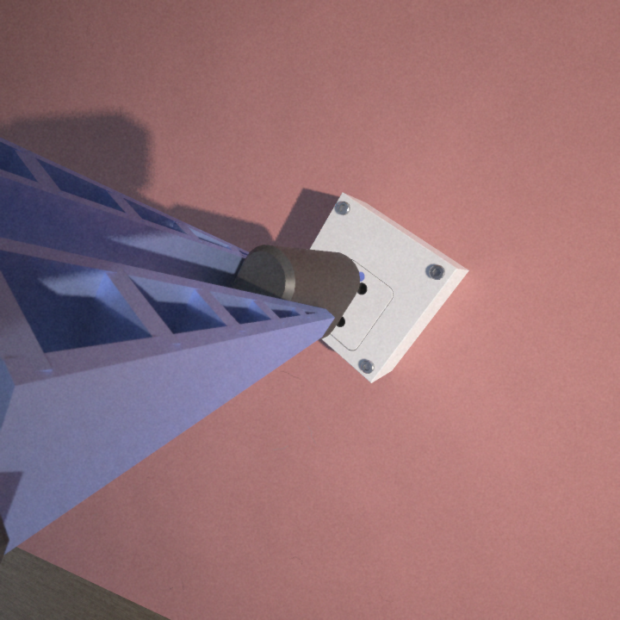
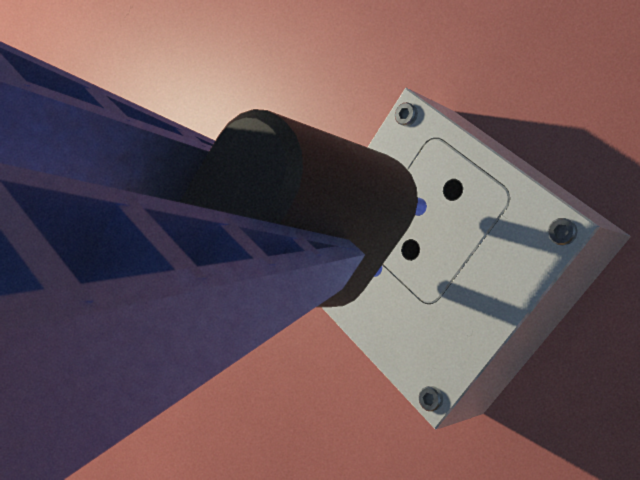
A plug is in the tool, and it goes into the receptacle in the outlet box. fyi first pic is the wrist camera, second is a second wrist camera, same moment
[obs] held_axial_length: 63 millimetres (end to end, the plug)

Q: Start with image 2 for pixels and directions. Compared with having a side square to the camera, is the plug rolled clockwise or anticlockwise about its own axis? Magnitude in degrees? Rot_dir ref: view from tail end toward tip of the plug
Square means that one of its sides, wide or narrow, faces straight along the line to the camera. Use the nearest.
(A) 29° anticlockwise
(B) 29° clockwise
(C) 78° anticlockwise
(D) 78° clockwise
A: B
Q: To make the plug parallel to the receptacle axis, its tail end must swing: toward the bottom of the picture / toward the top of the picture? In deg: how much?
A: Down, 1°
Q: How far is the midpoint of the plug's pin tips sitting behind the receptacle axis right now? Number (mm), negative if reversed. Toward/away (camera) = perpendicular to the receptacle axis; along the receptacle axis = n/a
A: 3.2
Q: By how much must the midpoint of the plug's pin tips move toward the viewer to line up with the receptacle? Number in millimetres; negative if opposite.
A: 3.2
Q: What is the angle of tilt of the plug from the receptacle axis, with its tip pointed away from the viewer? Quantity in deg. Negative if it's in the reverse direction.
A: 2
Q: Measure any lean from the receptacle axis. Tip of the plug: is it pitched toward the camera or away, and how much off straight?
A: Away, 2°
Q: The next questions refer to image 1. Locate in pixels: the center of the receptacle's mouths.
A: [350, 305]
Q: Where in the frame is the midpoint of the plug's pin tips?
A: [349, 294]
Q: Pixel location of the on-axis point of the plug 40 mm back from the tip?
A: [295, 299]
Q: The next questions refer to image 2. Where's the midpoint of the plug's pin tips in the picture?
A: [397, 238]
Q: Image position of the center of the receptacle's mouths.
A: [431, 220]
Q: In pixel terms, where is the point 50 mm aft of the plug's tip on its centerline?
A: [269, 217]
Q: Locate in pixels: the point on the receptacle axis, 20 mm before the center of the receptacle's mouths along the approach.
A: [390, 212]
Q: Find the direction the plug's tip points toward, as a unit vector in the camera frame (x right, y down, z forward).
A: [0.57, 0.07, 0.82]
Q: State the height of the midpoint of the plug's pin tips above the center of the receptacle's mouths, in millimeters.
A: 9.7 mm
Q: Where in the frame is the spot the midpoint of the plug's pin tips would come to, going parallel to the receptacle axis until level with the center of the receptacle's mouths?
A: [416, 240]
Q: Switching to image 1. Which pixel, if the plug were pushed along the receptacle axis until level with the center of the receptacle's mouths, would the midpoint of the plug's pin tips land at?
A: [358, 293]
